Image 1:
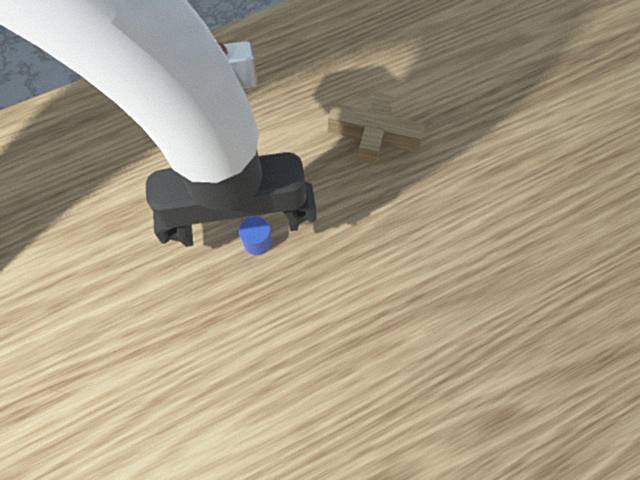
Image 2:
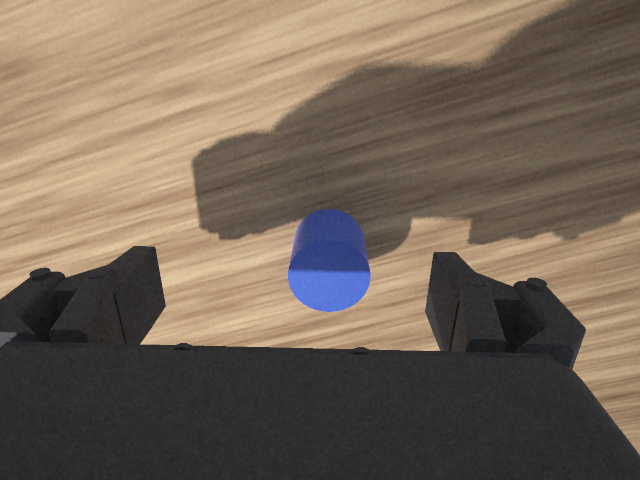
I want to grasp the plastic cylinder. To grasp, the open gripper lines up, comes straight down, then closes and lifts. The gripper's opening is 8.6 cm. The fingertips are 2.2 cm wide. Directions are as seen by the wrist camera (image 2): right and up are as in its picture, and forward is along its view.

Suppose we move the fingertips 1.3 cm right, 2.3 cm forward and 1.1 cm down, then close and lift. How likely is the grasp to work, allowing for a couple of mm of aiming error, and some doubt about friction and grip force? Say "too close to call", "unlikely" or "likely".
too close to call

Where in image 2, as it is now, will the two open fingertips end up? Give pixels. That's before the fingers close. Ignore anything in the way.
(219, 302) and (447, 306)

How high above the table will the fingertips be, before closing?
1.7 cm

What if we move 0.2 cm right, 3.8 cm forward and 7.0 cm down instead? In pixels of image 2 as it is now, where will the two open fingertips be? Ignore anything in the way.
(202, 437) and (410, 443)

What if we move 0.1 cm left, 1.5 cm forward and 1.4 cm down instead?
(173, 312) and (415, 317)

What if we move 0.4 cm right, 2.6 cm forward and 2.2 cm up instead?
(196, 215) and (419, 219)
